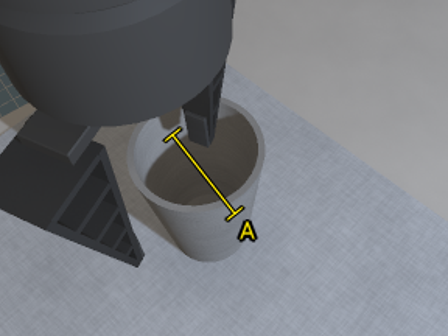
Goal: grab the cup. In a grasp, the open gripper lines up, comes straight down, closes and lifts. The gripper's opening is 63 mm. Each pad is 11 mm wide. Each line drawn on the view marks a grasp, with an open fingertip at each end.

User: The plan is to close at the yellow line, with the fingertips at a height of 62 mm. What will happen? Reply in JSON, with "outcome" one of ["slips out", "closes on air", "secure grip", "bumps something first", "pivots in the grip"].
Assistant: {"outcome": "bumps something first"}
